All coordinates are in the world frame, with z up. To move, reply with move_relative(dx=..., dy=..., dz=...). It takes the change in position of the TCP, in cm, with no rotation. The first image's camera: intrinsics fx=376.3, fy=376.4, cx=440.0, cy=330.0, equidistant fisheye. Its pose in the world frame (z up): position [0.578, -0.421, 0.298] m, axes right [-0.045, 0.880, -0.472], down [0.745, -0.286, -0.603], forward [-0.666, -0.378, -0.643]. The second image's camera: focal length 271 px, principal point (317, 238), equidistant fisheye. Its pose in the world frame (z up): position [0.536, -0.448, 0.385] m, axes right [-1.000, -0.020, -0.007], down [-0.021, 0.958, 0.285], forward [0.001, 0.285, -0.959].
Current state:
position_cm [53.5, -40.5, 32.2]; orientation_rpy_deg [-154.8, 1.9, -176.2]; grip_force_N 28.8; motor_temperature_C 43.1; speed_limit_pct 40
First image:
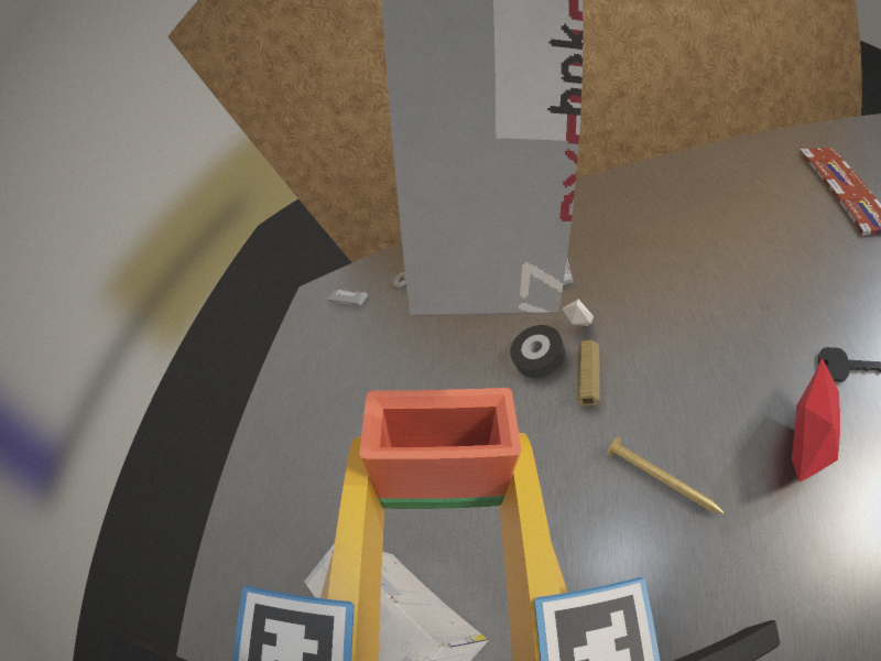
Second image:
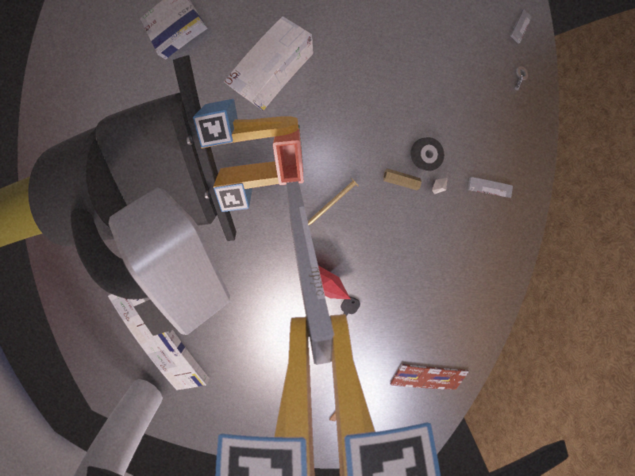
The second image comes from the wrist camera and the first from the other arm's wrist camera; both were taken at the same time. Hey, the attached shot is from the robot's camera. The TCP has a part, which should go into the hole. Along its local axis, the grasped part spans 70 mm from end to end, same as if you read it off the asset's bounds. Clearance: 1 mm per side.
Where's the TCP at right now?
[53.5, -40.5, 32.2]
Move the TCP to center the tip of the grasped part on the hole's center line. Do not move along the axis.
move_relative(dx=0.2, dy=-0.4, dz=0.3)
